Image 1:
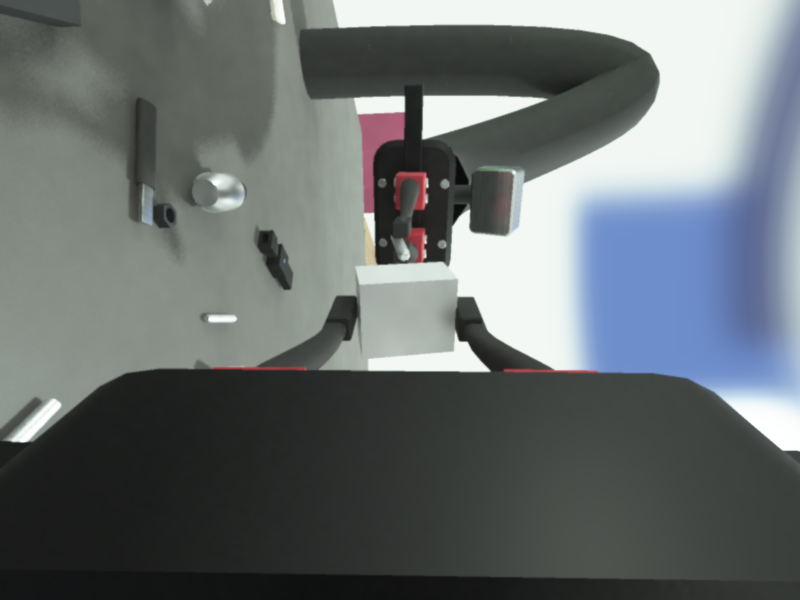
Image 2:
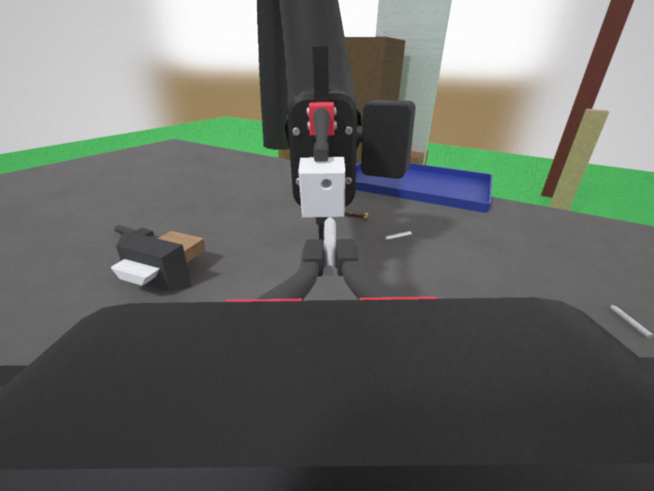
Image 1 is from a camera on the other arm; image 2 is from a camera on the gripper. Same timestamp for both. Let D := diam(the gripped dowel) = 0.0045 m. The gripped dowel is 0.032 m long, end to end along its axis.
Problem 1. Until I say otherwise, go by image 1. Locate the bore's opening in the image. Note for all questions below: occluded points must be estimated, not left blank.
(420, 290)
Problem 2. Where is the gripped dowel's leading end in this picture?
(404, 256)
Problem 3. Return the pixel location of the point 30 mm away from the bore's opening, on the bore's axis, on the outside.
(402, 261)
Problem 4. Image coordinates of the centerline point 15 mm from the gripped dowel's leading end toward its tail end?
(400, 246)
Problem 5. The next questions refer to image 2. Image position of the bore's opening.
(326, 184)
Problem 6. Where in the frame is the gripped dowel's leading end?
(330, 220)
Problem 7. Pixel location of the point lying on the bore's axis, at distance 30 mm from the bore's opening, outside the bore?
(326, 219)
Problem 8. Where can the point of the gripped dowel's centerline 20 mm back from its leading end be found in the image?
(329, 249)
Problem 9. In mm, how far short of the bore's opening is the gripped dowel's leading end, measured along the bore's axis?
32 mm
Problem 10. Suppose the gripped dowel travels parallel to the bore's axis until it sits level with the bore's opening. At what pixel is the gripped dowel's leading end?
(329, 182)
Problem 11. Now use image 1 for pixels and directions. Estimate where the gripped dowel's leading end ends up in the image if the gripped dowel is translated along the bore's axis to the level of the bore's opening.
(423, 285)
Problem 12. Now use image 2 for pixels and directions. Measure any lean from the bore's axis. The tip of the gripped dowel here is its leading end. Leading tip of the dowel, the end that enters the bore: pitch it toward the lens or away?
Toward the lens
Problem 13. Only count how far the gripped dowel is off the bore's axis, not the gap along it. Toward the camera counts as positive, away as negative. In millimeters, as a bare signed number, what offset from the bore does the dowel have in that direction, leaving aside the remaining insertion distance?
1
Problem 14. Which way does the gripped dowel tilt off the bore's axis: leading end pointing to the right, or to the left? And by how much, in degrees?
1° right
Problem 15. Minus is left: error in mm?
1 mm
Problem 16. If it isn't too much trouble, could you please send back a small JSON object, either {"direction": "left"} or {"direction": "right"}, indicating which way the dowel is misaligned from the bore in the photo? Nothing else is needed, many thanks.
{"direction": "right"}
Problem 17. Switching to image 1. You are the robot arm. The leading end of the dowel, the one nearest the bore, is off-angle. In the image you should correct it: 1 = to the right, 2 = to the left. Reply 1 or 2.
1
